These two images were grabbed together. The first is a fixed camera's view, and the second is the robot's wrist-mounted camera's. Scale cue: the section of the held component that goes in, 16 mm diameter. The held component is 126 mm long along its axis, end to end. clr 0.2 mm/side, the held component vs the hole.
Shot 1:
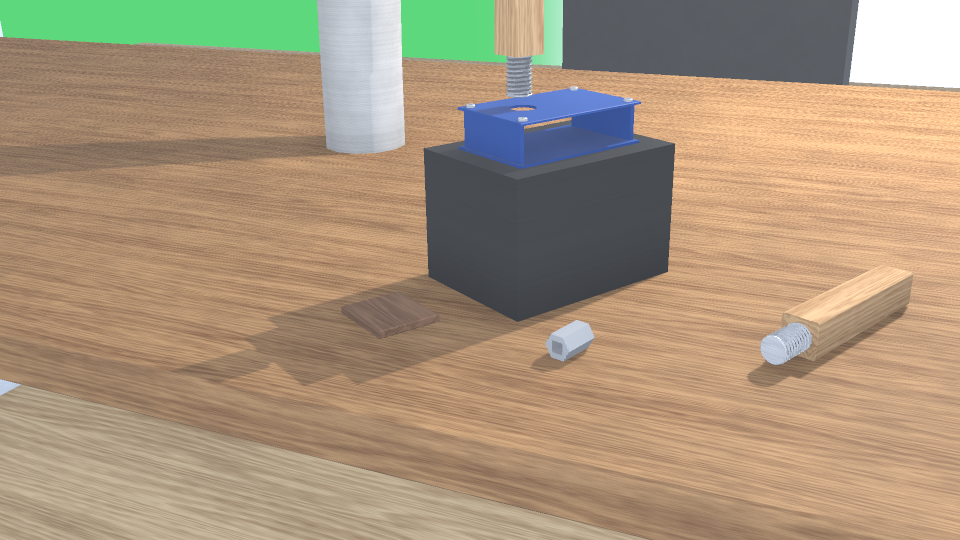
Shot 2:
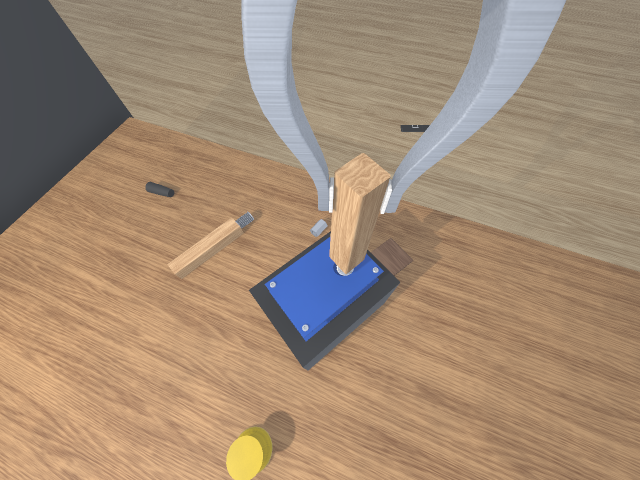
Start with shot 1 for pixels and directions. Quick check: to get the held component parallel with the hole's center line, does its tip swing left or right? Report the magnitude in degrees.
Right, 0.1°
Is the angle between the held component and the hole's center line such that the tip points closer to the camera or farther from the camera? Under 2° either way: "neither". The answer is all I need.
neither
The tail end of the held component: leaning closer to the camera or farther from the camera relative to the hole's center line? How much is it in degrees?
Farther, 1.2°
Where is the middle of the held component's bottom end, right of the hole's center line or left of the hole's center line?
Left
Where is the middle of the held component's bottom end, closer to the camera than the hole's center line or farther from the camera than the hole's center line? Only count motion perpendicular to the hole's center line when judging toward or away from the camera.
Farther
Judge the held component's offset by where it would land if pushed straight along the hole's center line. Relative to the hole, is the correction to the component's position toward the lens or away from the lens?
Toward the lens
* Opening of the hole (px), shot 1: (522, 107)
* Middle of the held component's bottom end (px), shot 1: (519, 95)
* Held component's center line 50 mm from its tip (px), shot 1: (519, 7)
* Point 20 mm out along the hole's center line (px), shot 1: (522, 73)
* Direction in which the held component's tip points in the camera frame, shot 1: [0.01, 0.94, 0.34]
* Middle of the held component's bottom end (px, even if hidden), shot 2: (344, 267)
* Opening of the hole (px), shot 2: (341, 267)
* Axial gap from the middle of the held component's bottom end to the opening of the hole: 6.7 mm
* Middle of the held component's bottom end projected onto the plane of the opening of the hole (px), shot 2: (344, 270)
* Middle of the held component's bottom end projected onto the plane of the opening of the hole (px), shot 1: (519, 106)
